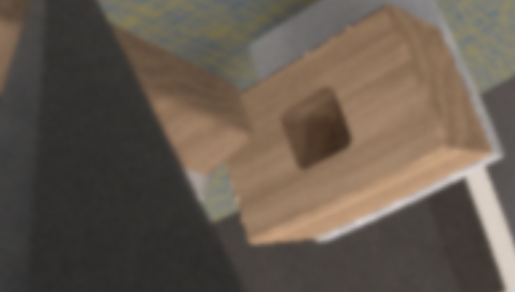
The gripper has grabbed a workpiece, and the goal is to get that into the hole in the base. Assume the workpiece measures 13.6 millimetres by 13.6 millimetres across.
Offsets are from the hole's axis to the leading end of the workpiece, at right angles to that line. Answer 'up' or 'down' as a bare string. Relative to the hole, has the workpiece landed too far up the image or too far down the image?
down
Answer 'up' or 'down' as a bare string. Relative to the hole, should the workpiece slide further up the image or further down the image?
up
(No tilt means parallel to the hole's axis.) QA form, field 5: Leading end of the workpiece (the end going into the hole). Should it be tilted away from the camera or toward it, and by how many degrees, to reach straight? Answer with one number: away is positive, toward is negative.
10°
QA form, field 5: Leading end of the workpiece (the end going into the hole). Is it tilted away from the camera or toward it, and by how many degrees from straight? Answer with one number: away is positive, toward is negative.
-10°
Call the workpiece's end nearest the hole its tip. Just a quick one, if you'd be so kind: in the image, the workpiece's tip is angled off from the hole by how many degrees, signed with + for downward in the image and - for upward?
+12°
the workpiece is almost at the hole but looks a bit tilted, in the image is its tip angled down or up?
its tip is angled down.
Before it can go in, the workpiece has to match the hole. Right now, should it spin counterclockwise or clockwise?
clockwise
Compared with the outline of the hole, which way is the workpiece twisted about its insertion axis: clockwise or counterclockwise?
It's twisted counterclockwise.
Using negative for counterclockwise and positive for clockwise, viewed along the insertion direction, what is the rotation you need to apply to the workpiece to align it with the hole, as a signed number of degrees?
+10°
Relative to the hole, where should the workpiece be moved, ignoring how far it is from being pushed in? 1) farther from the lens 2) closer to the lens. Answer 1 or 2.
1
